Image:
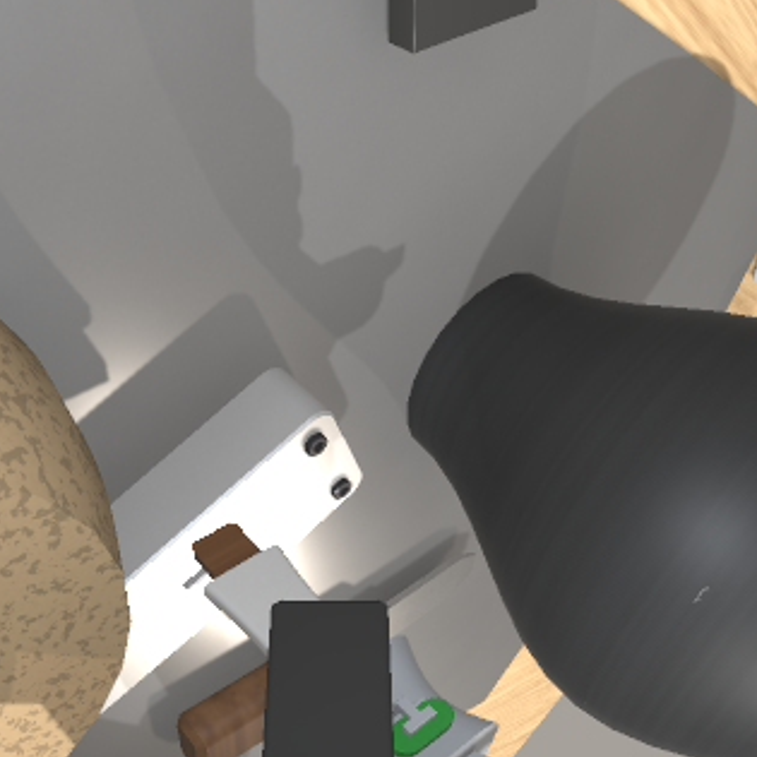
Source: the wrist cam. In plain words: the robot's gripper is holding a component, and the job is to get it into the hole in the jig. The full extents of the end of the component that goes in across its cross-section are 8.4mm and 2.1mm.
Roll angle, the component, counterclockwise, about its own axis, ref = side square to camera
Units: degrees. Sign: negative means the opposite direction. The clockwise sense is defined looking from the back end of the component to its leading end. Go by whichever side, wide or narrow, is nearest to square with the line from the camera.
-20
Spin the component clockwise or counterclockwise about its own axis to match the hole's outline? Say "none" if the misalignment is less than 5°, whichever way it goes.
Counterclockwise
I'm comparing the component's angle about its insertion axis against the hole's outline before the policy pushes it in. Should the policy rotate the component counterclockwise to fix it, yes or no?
Yes.
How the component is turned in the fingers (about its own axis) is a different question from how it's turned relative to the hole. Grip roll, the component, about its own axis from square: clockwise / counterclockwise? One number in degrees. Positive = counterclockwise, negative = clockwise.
0
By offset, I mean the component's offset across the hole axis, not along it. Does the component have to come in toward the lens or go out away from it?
out
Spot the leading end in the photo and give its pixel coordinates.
[211, 535]
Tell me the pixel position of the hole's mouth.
[206, 569]
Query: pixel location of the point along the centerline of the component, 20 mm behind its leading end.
[290, 623]
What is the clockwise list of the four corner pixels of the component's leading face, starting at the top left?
[191, 543], [229, 521], [230, 528], [192, 550]
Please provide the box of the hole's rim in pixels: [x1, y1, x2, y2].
[184, 549, 228, 589]
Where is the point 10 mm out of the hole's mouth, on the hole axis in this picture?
[241, 609]
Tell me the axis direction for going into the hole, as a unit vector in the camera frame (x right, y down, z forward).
[-0.64, -0.49, 0.60]
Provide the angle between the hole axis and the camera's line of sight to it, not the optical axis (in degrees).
59
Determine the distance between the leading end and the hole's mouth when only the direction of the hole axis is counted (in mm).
3
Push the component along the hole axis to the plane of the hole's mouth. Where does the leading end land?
[200, 523]
